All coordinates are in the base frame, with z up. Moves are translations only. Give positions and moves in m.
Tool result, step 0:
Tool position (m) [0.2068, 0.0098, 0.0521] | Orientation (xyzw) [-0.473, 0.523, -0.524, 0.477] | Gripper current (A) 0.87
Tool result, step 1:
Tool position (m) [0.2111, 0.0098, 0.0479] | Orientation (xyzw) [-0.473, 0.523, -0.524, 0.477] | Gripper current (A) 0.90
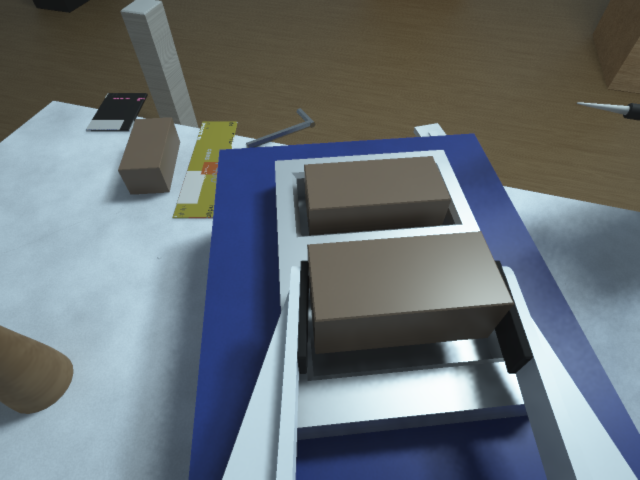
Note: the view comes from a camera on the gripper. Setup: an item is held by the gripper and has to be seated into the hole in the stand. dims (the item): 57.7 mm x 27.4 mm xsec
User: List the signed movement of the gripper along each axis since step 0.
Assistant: [0.0043, 0.0000, -0.0042]
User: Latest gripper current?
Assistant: 0.90 A
